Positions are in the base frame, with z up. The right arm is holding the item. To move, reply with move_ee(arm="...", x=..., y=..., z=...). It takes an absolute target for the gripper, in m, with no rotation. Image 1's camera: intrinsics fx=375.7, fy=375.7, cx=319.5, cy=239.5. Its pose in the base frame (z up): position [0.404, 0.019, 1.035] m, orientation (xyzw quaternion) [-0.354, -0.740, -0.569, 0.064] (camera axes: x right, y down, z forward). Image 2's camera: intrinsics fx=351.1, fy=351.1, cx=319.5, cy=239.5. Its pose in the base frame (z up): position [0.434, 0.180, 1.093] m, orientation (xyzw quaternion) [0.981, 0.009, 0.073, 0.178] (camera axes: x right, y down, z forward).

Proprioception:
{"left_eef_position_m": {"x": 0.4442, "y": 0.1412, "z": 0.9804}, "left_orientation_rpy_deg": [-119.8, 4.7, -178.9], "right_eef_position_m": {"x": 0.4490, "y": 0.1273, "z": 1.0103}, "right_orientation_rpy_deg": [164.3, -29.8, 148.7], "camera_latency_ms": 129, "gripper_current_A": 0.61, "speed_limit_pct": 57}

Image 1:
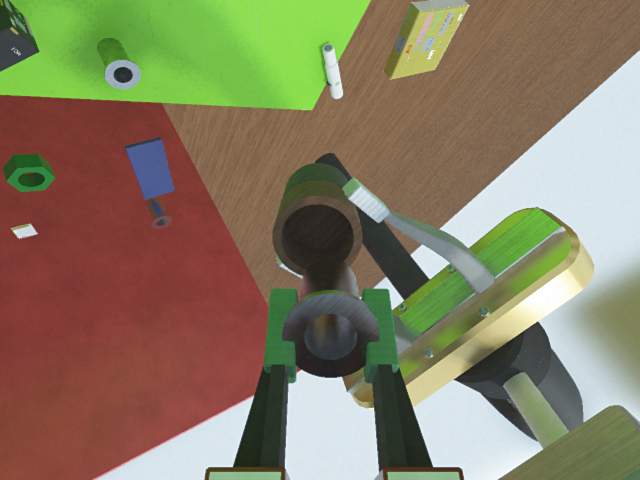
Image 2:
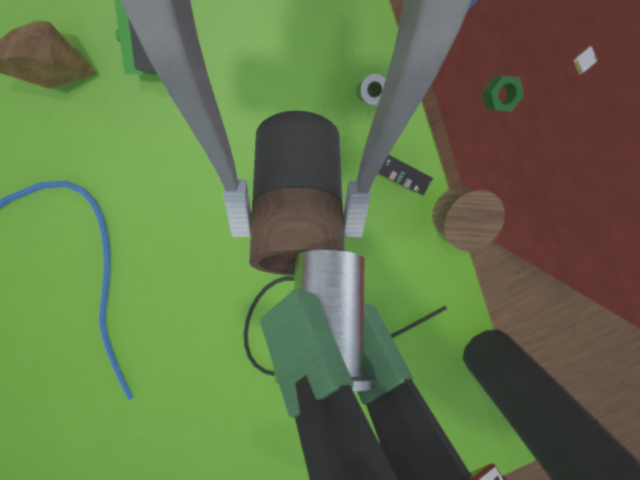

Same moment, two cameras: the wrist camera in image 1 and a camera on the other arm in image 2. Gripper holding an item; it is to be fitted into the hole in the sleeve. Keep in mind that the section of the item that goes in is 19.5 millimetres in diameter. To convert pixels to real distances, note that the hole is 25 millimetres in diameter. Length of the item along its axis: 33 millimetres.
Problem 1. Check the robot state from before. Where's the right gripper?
{"x": 0.4490, "y": 0.1273, "z": 1.0103}

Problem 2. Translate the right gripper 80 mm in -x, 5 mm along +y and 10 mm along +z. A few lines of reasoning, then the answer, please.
Now at {"x": 0.4490, "y": 0.1273, "z": 1.0103}
Move by {"x": -0.0800, "y": 0.0050, "z": 0.0100}
x: 0.4490 - 0.0800 = 0.3690
y: 0.1273 + 0.0050 = 0.1323
z: 1.0103 + 0.0100 = 1.0203
Final answer: move_ee(arm="right", x=0.3690, y=0.1323, z=1.0203)

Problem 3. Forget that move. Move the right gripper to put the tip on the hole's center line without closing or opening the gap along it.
move_ee(arm="right", x=0.4408, y=0.1179, z=0.9985)
